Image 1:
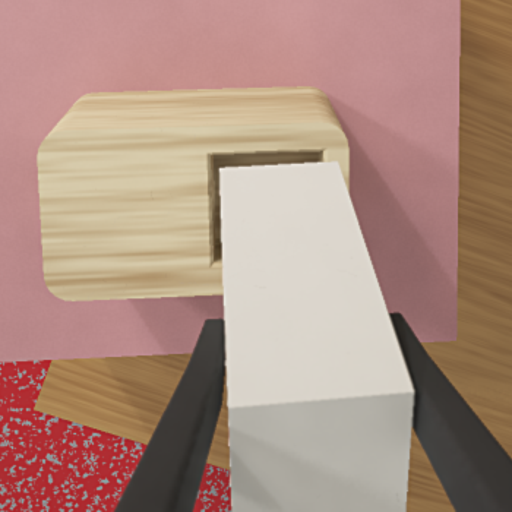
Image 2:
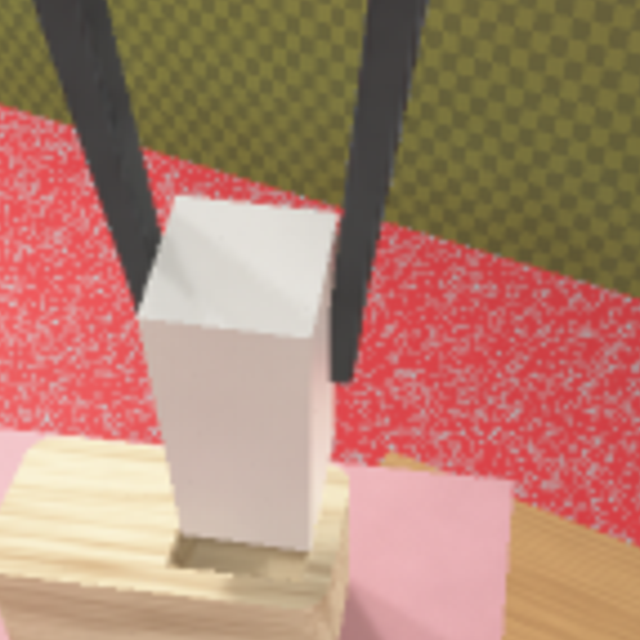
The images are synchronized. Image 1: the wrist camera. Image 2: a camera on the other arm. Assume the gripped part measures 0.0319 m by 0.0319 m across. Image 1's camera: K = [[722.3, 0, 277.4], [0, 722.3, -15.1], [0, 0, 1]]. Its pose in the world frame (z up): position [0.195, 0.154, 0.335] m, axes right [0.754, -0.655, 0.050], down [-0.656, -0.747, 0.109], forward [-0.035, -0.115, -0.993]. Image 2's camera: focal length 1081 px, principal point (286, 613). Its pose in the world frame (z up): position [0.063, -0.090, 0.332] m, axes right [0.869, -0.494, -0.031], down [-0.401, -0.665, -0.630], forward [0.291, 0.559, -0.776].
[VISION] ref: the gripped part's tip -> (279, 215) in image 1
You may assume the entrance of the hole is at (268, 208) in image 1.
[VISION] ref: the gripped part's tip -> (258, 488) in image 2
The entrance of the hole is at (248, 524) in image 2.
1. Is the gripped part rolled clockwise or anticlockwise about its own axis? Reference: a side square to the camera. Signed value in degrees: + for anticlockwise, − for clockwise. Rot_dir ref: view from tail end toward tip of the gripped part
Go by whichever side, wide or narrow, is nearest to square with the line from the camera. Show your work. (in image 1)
Across its tip, its midline runs from (221, 219) to (336, 212)
Square to the camera, that would run from (222, 226) to (336, 205)
So it's rolled about 8° clockwise
=> -8

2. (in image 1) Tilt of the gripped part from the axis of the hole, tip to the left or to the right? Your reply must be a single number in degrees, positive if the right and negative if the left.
-2

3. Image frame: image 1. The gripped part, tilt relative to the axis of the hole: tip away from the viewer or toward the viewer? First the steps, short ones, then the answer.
Tip at (279, 215)
50 mm back along its center line: (302, 359)
If it were straight, that would be at (291, 318)
The difference has a component of 44.7 px away from the viewer
At about 4.51 px/mm, that's 44.7 / 4.51 = 9.9 mm
Its tail end leans asin(9.9 / 50) = 11° that way, so its tip points toward the viewer
=> Toward

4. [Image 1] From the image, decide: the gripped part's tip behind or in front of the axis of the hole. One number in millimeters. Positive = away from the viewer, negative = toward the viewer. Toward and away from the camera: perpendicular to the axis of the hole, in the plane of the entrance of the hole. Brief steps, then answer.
Image 1: tip at (279, 215), hole at (268, 208)
Image 2: tip at (258, 488), hole at (248, 524)
Let g be the gap along the axis, d the offset away from image 1's camera, and s the offset to the right in image 1
s ≈ 2.8 mm
In image 1 it looks 2.2 mm out along the axis: 0.4 g + 0.92 d - 0.01 s = 2.2
In image 2 it looks 8.6 mm out along the axis: 0.69 g - 0.71 d - 0.13 s = 8.6
Solving: g = 10.7 mm, d = -2.2 mm
=> -2.2
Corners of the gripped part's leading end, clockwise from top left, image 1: (219, 168), (337, 161), (335, 260), (222, 268)
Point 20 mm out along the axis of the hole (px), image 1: (271, 240)
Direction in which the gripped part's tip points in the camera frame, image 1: [-0.10, -0.30, 0.95]
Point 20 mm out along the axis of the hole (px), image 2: (243, 466)
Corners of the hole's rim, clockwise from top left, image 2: (200, 473), (322, 486), (300, 579), (170, 564)
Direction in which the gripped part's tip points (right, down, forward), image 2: [0.02, 0.46, 0.89]
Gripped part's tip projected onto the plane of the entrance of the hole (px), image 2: (260, 518)
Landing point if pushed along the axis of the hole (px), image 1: (277, 200)
